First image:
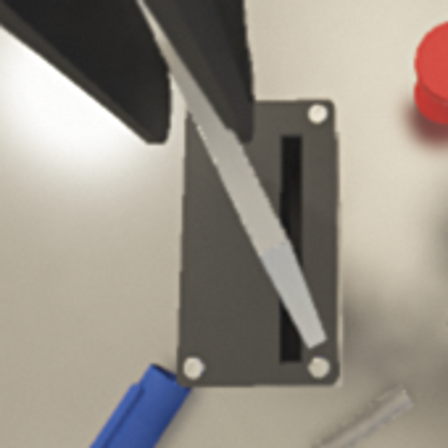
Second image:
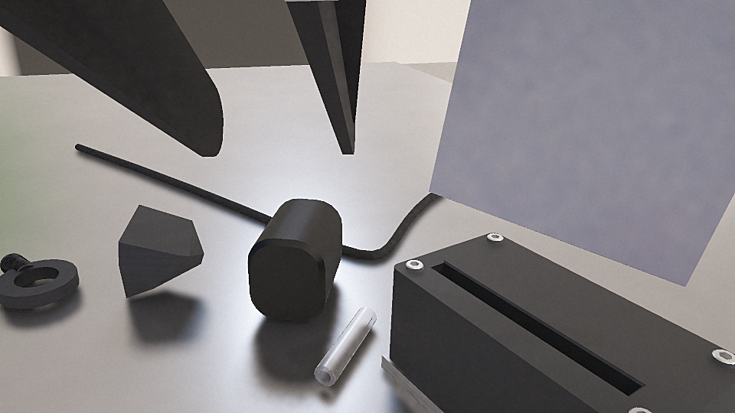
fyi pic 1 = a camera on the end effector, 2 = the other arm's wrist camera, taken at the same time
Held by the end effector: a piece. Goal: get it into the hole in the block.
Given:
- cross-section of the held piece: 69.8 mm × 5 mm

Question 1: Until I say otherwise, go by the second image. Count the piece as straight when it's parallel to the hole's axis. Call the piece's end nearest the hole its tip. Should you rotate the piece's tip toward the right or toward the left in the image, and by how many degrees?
Toward the right, 8°

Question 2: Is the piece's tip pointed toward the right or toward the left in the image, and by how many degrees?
Toward the left, 8°

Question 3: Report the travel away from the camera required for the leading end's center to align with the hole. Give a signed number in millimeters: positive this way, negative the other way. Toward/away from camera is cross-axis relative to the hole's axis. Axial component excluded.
-5.1

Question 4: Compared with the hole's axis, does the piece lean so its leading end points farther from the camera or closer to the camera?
Farther

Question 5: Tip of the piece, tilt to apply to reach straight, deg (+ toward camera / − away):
3°

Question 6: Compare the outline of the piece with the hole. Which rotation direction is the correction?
Clockwise

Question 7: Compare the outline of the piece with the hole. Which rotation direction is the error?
Counterclockwise

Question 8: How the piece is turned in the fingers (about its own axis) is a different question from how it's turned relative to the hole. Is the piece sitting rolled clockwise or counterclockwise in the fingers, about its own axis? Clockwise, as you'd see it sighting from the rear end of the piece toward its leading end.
Counterclockwise

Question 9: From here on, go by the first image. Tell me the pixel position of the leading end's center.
(262, 230)

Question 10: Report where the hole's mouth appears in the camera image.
(291, 245)

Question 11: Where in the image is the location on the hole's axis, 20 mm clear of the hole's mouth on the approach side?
(286, 233)

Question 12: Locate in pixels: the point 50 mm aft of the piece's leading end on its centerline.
(226, 154)

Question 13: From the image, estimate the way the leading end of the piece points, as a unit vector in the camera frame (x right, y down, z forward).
[0.08, 0.34, 0.94]

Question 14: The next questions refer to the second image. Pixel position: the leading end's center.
(547, 231)

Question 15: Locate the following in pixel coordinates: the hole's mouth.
(519, 315)

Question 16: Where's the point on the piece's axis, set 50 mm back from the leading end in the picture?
(612, 48)

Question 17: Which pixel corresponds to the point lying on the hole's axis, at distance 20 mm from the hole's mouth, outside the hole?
(529, 254)

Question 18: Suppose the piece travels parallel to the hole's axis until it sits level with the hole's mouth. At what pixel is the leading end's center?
(534, 309)

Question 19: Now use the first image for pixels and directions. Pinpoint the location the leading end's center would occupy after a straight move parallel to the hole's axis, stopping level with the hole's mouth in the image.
(271, 245)
